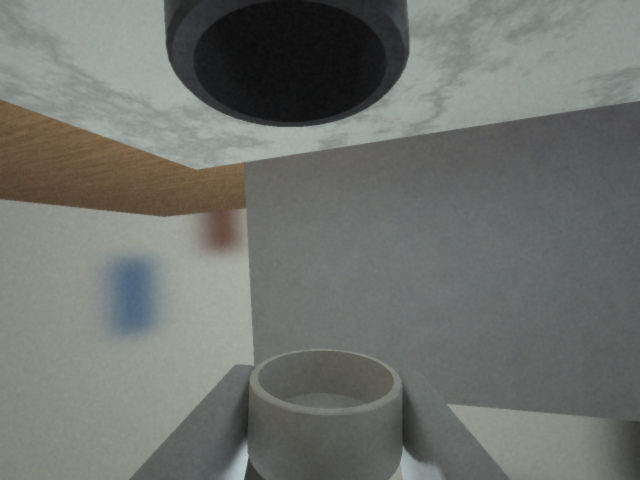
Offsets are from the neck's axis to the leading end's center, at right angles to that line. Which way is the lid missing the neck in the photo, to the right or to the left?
It's missing it to the right.
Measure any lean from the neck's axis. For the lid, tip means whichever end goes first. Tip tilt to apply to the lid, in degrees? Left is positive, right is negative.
+5°
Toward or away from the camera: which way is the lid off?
Away from the camera
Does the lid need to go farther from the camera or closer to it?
Closer to the camera, by 33.6 mm.
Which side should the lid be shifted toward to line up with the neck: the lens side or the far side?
the lens side
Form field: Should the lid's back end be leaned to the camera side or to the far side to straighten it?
The back end should be leaned 2° to the far side.
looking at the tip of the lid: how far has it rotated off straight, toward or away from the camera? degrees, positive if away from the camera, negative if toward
+2°
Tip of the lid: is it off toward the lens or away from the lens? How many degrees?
Away from the lens, 2°
